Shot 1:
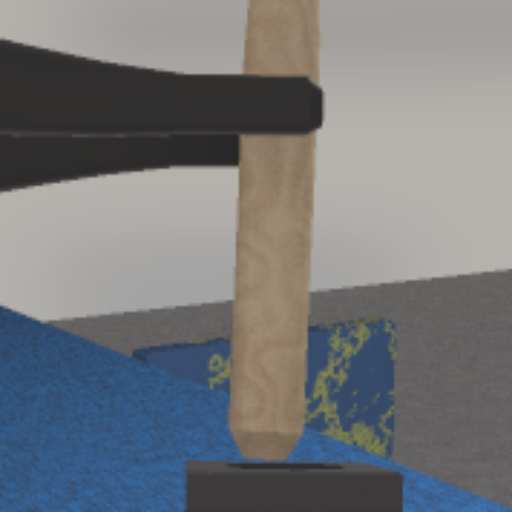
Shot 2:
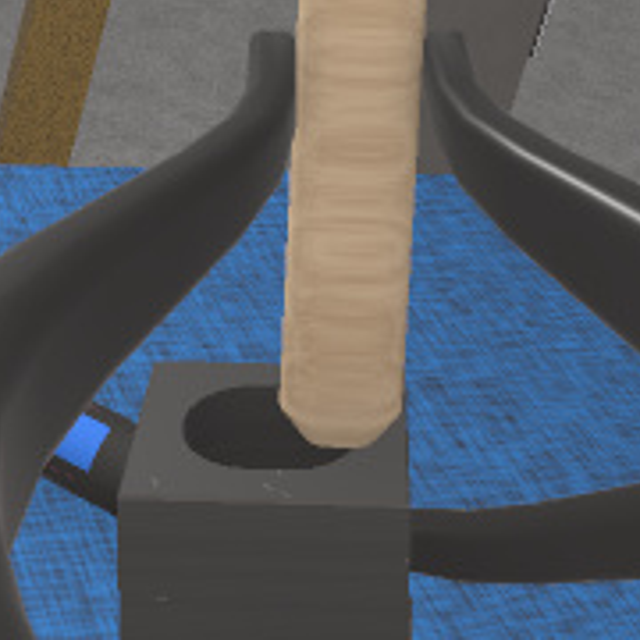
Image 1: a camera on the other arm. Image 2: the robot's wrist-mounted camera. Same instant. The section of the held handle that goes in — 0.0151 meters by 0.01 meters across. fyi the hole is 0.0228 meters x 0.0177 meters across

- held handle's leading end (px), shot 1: (264, 457)
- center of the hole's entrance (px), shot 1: (284, 466)
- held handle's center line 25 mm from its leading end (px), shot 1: (271, 281)
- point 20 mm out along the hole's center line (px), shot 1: (285, 332)
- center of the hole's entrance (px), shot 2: (271, 425)
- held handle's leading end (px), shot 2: (339, 433)
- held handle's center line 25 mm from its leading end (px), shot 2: (349, 241)
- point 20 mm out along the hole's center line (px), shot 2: (272, 278)
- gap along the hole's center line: 1.6 mm
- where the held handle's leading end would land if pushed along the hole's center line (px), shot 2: (338, 445)
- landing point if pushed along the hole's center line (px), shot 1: (264, 468)
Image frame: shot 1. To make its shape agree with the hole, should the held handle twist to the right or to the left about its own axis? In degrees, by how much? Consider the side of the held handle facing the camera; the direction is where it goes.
3° left
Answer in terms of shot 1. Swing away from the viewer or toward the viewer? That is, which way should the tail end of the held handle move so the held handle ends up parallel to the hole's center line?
away
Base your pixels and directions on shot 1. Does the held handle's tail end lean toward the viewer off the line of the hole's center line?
yes
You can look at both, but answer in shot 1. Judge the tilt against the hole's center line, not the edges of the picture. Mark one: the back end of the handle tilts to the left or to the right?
right
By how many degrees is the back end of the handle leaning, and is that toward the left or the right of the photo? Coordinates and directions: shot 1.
2°, toward the right.
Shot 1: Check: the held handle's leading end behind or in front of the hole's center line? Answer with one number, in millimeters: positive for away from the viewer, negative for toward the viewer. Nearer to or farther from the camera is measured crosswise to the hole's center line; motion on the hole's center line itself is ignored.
-8.8
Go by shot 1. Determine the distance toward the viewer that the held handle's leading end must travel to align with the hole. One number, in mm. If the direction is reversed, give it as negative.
-8.8
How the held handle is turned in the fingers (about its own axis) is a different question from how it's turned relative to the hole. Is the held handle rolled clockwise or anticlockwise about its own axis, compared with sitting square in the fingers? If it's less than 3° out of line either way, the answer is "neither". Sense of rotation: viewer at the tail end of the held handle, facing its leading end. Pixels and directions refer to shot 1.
neither
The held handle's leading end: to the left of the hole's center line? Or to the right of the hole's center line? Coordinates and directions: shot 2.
right
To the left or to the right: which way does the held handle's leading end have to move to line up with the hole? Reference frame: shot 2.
left
